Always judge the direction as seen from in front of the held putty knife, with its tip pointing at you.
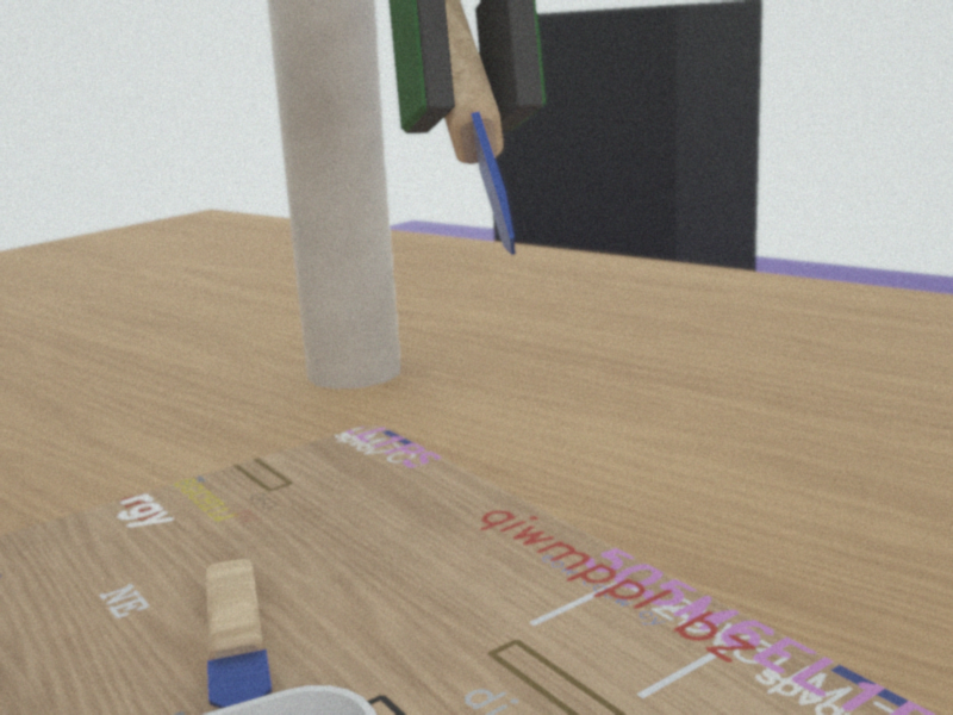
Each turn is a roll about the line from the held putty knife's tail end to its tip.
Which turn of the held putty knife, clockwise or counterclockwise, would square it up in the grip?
clockwise
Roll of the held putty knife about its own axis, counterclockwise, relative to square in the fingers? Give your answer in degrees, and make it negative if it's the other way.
17.9
